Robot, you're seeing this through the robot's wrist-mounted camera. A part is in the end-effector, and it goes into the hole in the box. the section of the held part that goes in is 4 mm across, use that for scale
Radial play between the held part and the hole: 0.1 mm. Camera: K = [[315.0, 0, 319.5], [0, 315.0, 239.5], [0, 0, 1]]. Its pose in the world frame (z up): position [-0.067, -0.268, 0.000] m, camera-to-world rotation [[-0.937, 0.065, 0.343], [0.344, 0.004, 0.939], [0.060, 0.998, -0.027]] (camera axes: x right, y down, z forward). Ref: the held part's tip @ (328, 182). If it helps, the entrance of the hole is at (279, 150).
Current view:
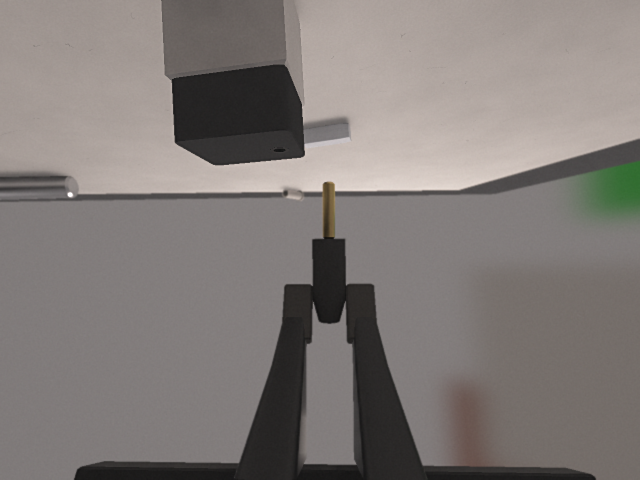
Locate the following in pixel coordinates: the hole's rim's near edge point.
(279, 148)

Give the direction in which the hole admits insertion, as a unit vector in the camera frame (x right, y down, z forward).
[-0.06, -1.00, 0.03]

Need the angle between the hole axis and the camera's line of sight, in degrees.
72°

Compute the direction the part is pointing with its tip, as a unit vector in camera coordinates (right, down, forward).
[-0.01, -1.00, -0.02]

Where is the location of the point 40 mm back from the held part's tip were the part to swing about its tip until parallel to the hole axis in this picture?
(336, 308)

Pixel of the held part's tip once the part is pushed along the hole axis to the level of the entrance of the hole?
(325, 137)

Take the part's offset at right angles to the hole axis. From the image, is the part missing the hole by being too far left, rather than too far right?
No

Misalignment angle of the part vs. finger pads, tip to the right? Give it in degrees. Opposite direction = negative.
0

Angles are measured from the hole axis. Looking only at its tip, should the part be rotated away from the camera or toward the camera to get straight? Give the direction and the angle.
Away from the camera, 3°

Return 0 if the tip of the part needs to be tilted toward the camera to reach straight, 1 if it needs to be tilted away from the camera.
1

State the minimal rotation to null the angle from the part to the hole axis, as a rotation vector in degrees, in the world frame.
[2, -4, 0]

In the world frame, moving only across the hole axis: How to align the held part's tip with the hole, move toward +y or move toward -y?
+y

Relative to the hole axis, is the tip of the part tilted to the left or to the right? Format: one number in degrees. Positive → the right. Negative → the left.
3

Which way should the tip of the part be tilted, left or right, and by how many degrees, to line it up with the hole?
Left, 3 degrees

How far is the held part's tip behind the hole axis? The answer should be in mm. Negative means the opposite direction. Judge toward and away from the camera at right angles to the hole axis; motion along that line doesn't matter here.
-10.9

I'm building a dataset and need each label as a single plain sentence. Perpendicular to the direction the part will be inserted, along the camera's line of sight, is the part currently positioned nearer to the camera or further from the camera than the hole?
It is positioned nearer to the camera.

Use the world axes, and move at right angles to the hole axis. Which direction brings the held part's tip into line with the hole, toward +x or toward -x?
+x

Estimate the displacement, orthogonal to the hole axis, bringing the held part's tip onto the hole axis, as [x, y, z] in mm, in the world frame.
[18.7, 4.1, 0.0]
